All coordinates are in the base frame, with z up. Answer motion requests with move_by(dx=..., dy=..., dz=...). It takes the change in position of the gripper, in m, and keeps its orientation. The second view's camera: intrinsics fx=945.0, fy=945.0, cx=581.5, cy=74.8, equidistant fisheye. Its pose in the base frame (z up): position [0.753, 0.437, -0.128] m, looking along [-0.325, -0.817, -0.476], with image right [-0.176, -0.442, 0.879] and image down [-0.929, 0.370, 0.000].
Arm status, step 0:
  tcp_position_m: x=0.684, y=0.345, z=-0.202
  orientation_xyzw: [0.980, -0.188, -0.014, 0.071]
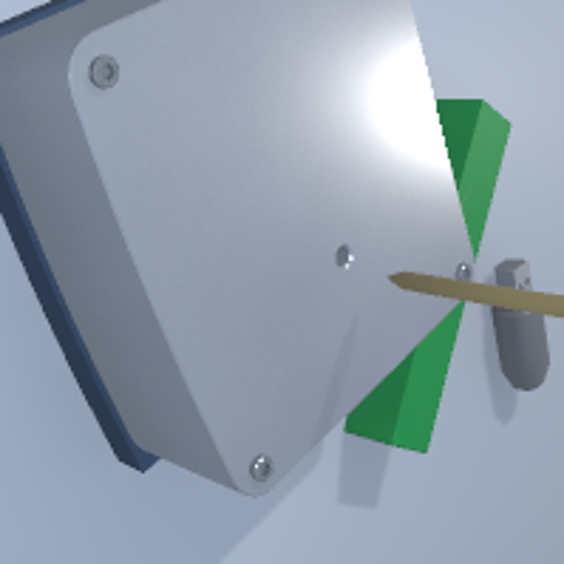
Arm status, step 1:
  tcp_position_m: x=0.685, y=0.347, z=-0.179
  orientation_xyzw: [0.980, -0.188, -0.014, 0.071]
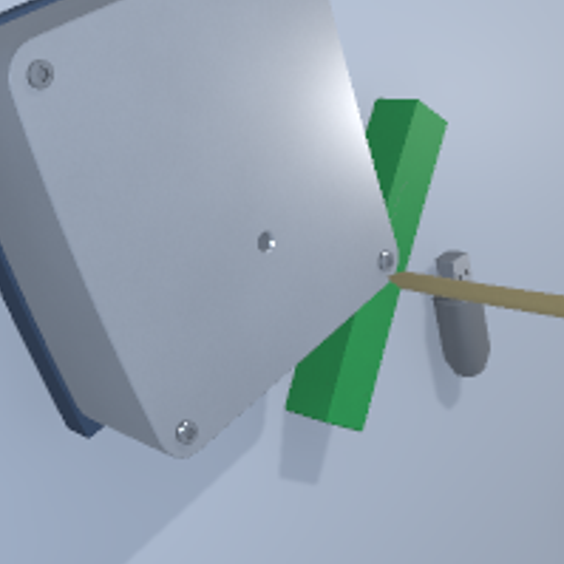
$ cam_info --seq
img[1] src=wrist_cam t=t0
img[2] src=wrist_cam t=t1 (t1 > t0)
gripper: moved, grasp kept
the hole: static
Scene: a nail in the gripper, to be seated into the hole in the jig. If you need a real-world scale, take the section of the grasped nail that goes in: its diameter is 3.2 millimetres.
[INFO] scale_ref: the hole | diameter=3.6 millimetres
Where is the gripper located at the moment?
x=0.685, y=0.347, z=-0.179

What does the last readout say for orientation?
[0.980, -0.188, -0.014, 0.071]

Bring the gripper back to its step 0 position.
move_by(dx=-0.001, dy=-0.002, dz=-0.023)

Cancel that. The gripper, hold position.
move_by(dx=0.000, dy=0.000, dz=0.000)
